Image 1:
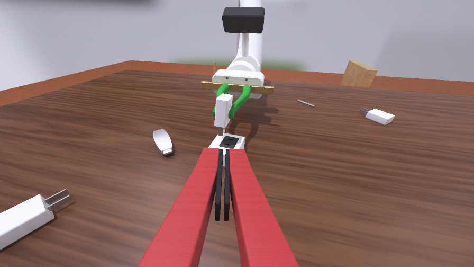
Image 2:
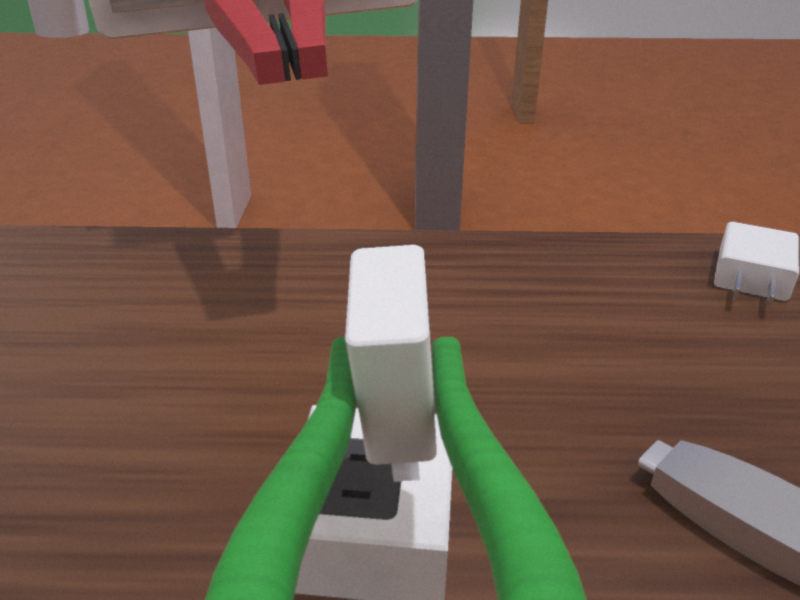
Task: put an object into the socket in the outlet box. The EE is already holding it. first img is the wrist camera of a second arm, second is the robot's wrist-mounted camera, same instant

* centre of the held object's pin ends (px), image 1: [221, 133]
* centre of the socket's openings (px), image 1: [229, 142]
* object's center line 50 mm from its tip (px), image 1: [224, 99]
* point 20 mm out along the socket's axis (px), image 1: [228, 130]
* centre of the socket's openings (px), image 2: [359, 475]
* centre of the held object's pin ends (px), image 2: [406, 457]
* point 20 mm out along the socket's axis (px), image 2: [357, 417]
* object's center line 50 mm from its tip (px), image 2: [388, 305]
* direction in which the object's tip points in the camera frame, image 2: [0.08, 0.76, 0.65]
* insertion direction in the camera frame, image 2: [0.00, 0.84, 0.54]
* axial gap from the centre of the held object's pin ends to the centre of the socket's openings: 10 mm
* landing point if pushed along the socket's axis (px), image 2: [406, 486]
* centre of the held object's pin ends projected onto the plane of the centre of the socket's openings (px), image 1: [221, 139]
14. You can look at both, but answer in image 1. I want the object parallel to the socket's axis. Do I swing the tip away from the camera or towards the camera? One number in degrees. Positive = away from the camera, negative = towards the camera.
+6
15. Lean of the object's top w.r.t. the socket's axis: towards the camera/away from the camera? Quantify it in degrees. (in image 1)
away, 6 degrees
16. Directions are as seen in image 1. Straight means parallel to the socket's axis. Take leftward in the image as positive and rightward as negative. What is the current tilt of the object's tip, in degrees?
7°
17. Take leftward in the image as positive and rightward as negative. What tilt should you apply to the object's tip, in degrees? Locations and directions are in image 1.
-7°
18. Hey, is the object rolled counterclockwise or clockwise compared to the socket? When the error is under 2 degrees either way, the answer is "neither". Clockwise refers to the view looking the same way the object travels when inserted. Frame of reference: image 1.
counterclockwise
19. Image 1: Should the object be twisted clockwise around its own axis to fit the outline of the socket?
yes
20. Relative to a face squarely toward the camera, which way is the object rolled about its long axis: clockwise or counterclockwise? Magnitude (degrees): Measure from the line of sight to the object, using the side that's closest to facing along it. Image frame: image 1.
Unclear from this view: somewhere between 20 degrees clockwise and 19 degrees counterclockwise. I'd look again from closer, or from another side.
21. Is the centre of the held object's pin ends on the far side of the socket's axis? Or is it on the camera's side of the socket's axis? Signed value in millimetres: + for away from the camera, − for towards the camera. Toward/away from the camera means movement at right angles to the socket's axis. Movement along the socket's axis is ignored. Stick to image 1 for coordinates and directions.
+7
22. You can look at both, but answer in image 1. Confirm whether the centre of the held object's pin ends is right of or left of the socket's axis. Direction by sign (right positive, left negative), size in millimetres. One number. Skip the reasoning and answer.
-10
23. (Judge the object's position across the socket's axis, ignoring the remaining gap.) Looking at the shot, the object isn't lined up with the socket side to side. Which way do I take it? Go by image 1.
Right
